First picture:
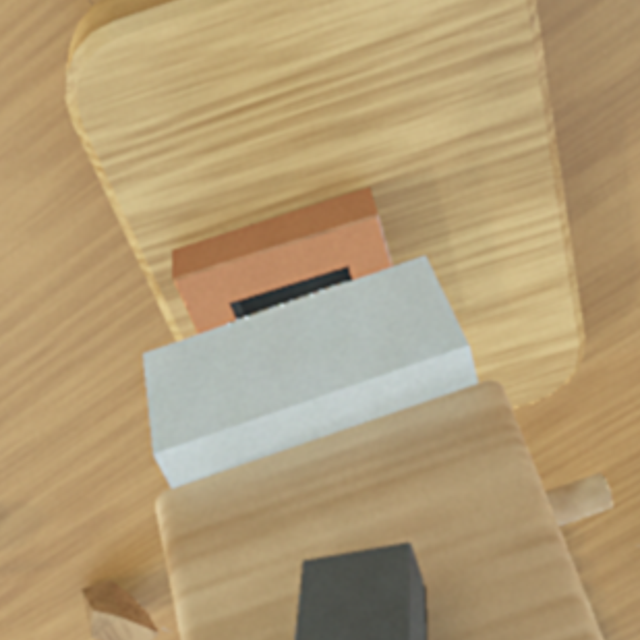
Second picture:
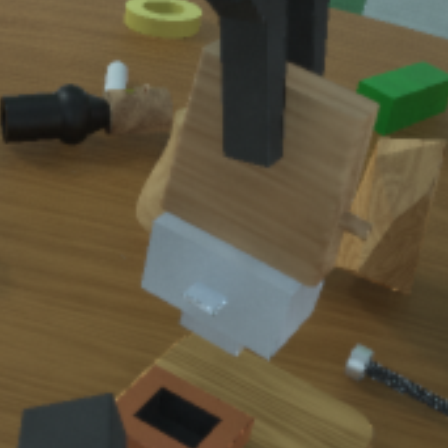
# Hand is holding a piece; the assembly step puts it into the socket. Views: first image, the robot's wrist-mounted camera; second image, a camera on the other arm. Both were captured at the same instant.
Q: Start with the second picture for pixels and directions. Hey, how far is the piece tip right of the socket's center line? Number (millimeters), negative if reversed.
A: 6.4
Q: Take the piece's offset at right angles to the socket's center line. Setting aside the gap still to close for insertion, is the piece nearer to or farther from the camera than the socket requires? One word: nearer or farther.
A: farther
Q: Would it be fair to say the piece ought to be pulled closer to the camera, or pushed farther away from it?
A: pulled
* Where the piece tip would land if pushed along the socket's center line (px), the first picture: (284, 251)
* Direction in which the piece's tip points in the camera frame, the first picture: [-0.21, -0.68, 0.70]
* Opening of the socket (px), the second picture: (177, 417)
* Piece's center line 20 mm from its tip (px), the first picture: (324, 422)
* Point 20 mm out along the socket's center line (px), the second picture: (187, 363)
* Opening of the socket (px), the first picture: (302, 322)
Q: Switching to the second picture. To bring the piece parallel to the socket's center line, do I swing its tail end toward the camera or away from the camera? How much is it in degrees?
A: Away, 2 degrees
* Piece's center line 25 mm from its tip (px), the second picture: (240, 254)
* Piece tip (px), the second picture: (219, 329)
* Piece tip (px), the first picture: (299, 337)
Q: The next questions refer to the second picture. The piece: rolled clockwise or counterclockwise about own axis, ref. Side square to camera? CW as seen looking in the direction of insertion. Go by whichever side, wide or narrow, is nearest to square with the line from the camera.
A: Clockwise
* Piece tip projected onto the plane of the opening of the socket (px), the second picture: (205, 393)
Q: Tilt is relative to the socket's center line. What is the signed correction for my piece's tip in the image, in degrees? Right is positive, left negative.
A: 3°
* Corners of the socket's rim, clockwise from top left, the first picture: (228, 302), (348, 265), (372, 340), (259, 375)
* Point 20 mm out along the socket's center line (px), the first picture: (315, 394)
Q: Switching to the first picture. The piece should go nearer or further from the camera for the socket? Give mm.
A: Further, 12.9 mm.
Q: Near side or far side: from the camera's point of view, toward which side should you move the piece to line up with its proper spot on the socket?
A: Far side
